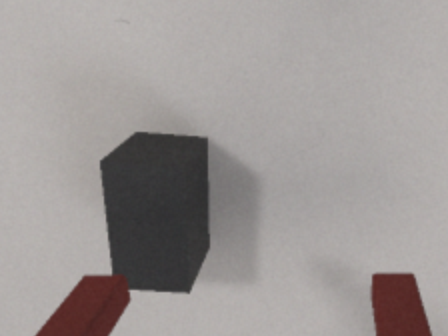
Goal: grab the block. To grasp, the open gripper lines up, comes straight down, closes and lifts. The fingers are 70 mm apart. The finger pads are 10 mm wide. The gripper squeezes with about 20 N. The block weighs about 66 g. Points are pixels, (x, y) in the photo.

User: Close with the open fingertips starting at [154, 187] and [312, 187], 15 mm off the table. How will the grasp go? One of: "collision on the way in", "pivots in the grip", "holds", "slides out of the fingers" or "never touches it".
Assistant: collision on the way in
